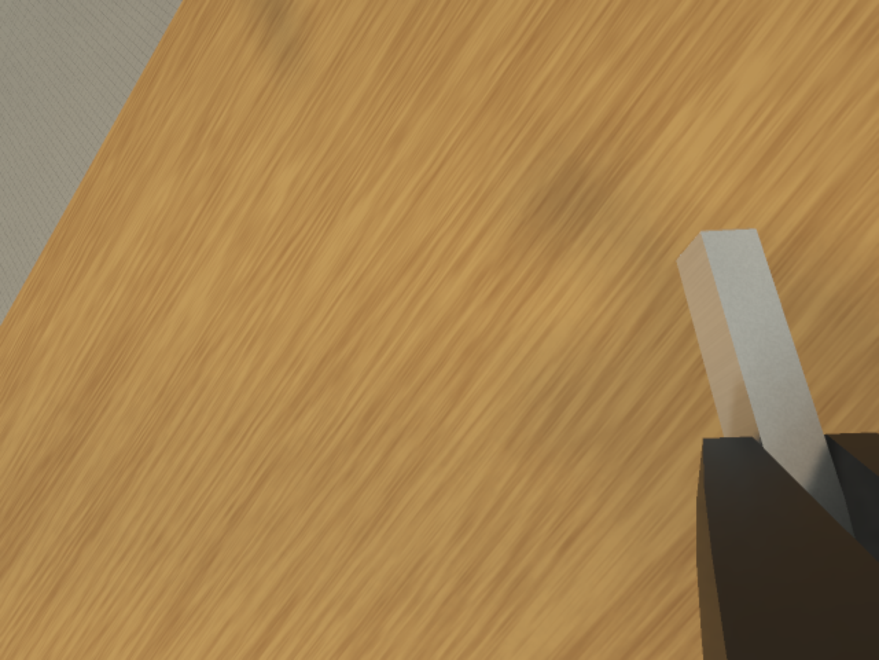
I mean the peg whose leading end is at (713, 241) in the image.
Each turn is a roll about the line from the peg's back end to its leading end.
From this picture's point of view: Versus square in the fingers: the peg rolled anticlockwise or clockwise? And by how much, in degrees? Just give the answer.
6 deg clockwise

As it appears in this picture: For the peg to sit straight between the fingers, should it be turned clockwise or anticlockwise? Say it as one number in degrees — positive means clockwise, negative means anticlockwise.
-6

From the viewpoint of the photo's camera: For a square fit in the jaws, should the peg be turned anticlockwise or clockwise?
Anticlockwise
